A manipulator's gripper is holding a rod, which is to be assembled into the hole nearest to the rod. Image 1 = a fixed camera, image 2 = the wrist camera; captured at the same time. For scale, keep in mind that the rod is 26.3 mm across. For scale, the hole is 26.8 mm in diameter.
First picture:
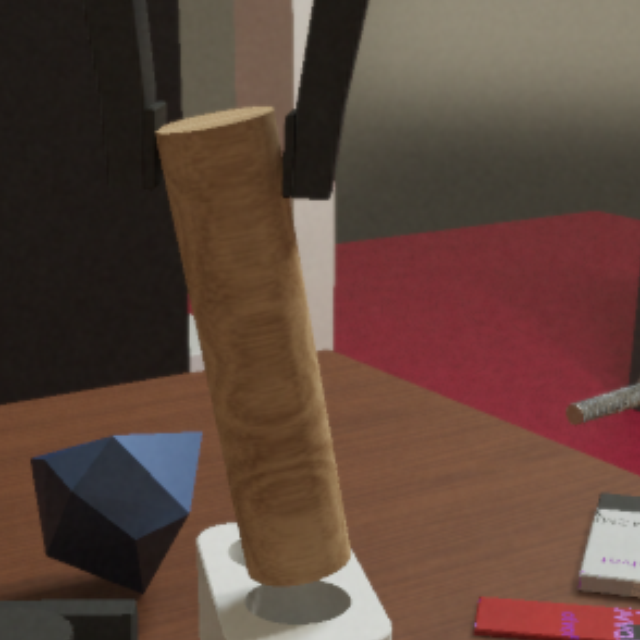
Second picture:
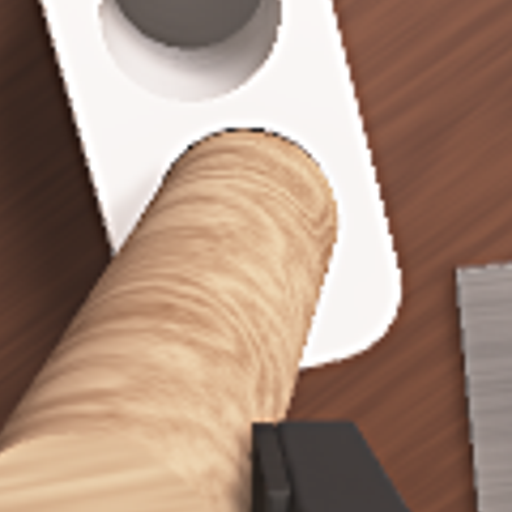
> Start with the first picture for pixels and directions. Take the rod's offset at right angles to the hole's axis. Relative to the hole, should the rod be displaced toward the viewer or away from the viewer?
Toward the viewer
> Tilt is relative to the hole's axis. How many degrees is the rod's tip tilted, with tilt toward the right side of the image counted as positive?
10°
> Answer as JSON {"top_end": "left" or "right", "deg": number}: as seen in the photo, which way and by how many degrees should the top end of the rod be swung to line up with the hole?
{"top_end": "right", "deg": 10}
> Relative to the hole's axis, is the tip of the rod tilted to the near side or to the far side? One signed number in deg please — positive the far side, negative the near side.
1
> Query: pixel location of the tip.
[299, 562]
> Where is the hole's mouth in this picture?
[297, 600]
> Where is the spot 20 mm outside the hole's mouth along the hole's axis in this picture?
[298, 526]
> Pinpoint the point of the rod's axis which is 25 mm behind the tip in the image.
[281, 469]
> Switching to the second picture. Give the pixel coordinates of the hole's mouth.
[244, 213]
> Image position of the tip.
[247, 218]
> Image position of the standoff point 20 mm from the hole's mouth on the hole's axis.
[249, 252]
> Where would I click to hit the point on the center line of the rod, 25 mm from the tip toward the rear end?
[221, 274]
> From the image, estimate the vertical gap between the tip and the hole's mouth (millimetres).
10
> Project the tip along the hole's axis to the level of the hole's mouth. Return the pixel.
[245, 201]
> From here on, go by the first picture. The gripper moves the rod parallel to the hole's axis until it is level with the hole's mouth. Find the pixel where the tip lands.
[299, 597]
